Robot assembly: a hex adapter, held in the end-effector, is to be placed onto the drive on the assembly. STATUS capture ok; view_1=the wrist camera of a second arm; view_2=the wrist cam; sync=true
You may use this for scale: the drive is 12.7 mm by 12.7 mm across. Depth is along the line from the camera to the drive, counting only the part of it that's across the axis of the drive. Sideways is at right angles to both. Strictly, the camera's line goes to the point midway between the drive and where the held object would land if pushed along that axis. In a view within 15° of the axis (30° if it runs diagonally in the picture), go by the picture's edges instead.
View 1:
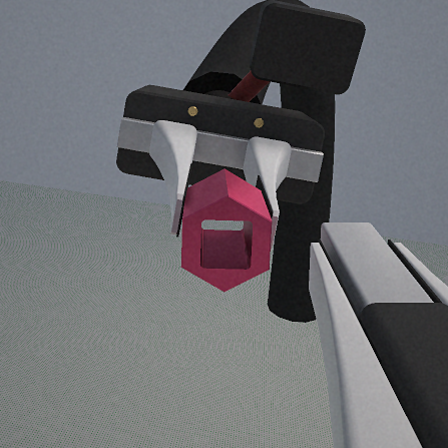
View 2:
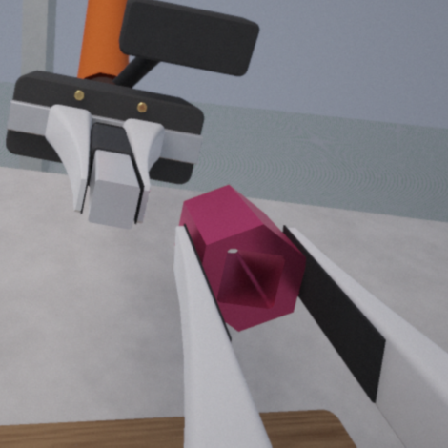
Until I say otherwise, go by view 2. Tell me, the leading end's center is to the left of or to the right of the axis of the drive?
right

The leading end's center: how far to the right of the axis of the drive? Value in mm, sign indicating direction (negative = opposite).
25

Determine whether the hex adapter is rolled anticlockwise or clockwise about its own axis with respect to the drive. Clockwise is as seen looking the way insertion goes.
anticlockwise

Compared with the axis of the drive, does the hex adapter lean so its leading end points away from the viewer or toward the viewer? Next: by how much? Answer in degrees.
2° toward

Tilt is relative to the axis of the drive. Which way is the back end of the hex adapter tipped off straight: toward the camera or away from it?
The back end is tipped away from the camera.

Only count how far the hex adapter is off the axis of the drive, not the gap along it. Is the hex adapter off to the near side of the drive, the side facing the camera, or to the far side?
far

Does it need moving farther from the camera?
No.
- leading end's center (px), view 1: [226, 244]
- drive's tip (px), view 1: [345, 246]
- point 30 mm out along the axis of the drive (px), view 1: [318, 200]
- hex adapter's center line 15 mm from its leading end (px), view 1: [224, 222]
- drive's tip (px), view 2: [114, 204]
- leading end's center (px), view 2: [219, 228]
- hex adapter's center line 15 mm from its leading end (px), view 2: [236, 256]
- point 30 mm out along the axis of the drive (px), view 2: [119, 256]
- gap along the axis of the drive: 2 mm
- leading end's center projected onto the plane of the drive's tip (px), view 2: [216, 225]
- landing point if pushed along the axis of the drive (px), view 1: [226, 248]

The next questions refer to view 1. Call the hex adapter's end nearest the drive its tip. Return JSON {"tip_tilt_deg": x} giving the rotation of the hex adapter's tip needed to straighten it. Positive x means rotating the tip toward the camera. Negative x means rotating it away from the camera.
{"tip_tilt_deg": -2}
